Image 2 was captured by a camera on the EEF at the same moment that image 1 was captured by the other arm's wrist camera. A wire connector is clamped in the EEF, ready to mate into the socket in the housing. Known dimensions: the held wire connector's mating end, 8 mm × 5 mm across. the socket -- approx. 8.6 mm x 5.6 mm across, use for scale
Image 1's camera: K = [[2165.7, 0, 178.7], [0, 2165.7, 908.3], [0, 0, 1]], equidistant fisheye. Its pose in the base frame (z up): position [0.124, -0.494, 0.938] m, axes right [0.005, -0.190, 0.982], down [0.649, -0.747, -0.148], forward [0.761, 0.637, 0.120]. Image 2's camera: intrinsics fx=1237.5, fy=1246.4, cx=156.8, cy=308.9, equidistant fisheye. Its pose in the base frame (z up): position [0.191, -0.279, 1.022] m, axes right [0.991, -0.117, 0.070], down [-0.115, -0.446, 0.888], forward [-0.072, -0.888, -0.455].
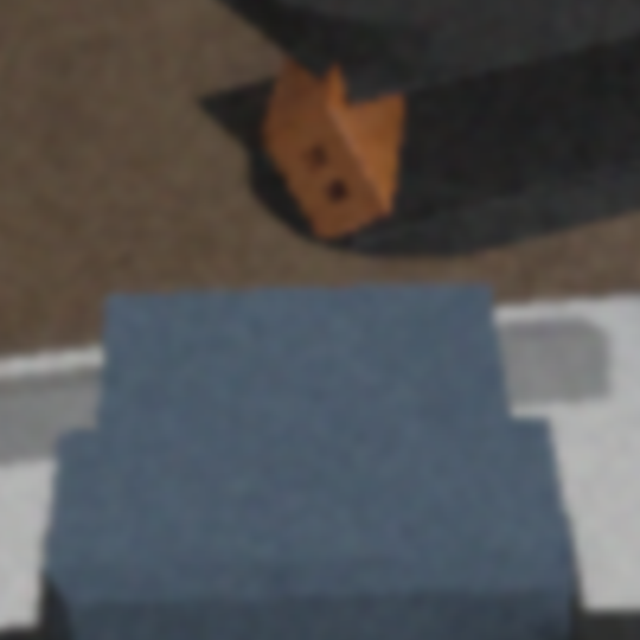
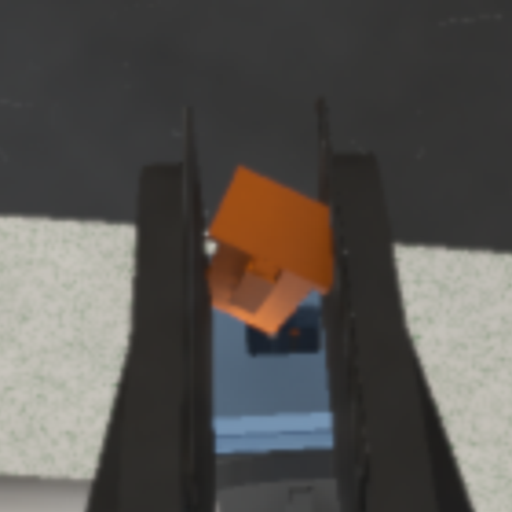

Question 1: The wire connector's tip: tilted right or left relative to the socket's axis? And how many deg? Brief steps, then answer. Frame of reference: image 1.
Tip at (326, 174)
10 mm back along its center line: (337, 115)
If it were straight, that would be at (320, 98)
The difference has a component of 15.8 px right
At about 15.49 px/mm, that's 15.8 / 15.49 = 1.0 mm
Its rear end leans asin(1.0 / 10) = 6° that way, so its tip points left
Answer: Left, 6 deg
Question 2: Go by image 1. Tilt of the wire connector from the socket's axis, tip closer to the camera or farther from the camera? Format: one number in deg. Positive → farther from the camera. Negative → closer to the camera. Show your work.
Tip at (326, 174)
10 mm back along its center line: (337, 115)
If it were straight, that would be at (320, 98)
The difference has a component of 16.8 px farther from the camera
At about 13.34 px/mm, that's 16.8 / 13.34 = 1.3 mm
Its rear end leans asin(1.3 / 10) = 7° that way, so its tip points closer to the camera
Answer: -7
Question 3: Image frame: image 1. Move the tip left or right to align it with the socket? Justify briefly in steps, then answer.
Tip at (326, 174), socket at (305, 461)
Gap along the axis ≈ 24.1 mm
Pushed straight in, it lands at (340, 405)
Its miss has a component of 38.0 px right
Scale that way ≈ 19.0 px/mm
Offset = 38.0 / 19.0 = 2.0 mm
Answer: Left
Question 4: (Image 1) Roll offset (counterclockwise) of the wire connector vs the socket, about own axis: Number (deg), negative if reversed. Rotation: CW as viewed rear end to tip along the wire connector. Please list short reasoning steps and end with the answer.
Across its tip, its midline runs from (290, 190) to (362, 158)
Matched to the socket, that would run from (285, 173) to (367, 175)
So it's rolled about 27° clockwise
Answer: -27
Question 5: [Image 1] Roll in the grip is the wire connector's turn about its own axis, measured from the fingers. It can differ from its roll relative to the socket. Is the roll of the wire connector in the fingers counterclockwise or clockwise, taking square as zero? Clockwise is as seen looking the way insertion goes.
Clockwise
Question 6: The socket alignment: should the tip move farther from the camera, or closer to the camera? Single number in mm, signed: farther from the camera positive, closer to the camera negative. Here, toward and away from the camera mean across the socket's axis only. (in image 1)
3.6
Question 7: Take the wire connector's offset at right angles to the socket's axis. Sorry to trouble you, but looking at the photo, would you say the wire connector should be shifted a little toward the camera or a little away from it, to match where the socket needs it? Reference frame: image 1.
away
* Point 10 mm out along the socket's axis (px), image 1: (301, 354)
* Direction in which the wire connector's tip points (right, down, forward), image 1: [-0.13, 0.67, -0.73]
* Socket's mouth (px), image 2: (283, 330)
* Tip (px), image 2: (245, 292)
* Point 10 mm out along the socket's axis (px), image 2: (283, 307)
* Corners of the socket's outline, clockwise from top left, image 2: (244, 308), (320, 303), (323, 352), (246, 356)
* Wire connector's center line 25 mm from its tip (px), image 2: (278, 236)
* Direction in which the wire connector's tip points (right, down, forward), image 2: [-0.03, 0.15, 0.99]
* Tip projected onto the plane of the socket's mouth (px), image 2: (251, 348)
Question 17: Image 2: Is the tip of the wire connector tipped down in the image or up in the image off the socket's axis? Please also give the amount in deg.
Up, 6 deg
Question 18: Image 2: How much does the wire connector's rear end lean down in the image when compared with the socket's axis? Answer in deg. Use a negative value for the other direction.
6
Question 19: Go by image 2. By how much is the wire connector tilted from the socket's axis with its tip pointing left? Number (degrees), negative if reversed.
7
